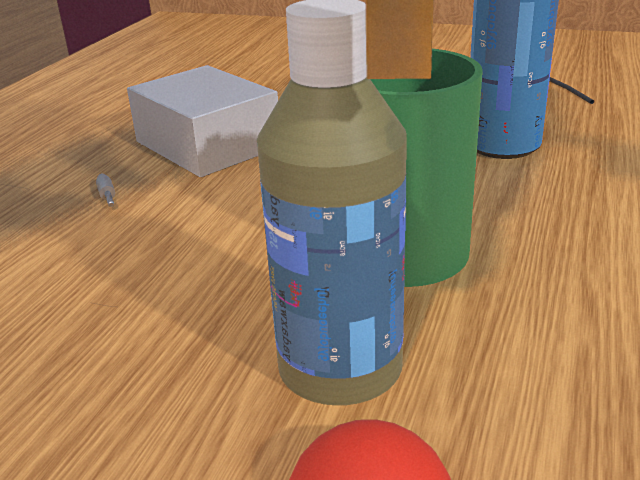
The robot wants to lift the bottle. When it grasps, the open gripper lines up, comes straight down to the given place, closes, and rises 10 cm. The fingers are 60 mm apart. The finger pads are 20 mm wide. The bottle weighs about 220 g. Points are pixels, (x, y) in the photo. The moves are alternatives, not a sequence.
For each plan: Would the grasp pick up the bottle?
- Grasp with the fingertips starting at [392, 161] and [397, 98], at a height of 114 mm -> No.
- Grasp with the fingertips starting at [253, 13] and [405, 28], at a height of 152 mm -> Yes.
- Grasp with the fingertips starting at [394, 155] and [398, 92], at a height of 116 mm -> No.
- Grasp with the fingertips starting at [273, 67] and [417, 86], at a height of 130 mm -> Yes.
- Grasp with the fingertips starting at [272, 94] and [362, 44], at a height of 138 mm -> Yes.
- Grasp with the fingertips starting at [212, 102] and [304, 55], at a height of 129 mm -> No.
